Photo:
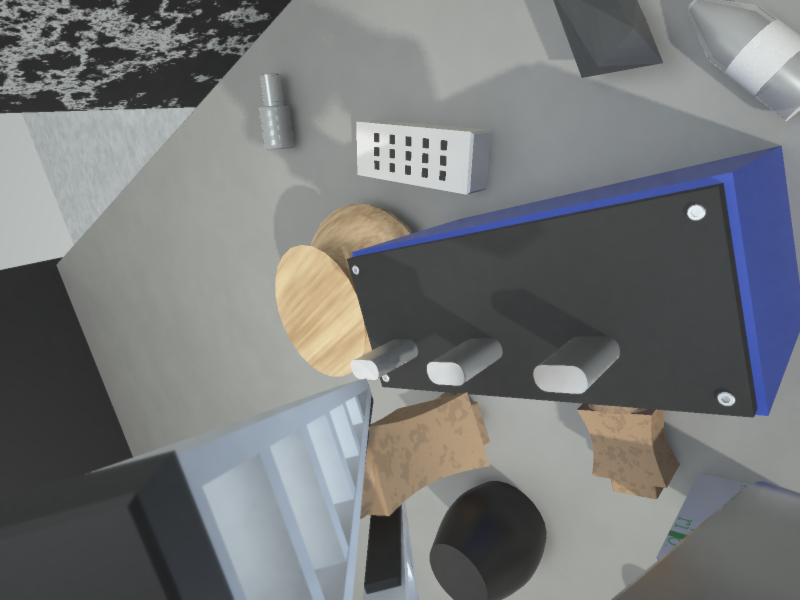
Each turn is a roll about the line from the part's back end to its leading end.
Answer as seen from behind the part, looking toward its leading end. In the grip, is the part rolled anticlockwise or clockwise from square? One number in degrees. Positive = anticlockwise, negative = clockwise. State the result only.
16

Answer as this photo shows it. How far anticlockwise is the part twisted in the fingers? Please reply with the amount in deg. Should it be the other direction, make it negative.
16

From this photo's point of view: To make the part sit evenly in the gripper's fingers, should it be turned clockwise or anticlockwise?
Clockwise
